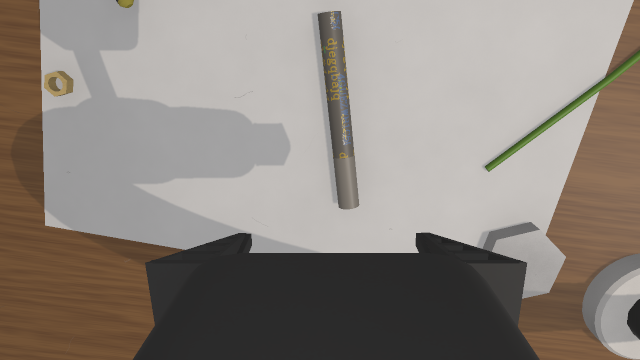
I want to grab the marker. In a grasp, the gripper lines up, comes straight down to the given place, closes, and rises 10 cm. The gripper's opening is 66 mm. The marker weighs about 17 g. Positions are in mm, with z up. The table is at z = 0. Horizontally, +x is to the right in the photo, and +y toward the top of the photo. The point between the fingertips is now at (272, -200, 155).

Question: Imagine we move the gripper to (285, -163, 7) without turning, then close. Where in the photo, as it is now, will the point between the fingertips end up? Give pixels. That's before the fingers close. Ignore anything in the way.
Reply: (350, 104)

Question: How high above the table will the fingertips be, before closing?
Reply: 7 mm

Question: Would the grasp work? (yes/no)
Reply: yes

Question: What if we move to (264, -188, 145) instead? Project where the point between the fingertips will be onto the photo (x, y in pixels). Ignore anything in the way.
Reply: (313, 203)

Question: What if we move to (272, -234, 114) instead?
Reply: (332, 264)

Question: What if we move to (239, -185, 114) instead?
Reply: (265, 174)

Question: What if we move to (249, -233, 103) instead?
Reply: (290, 252)
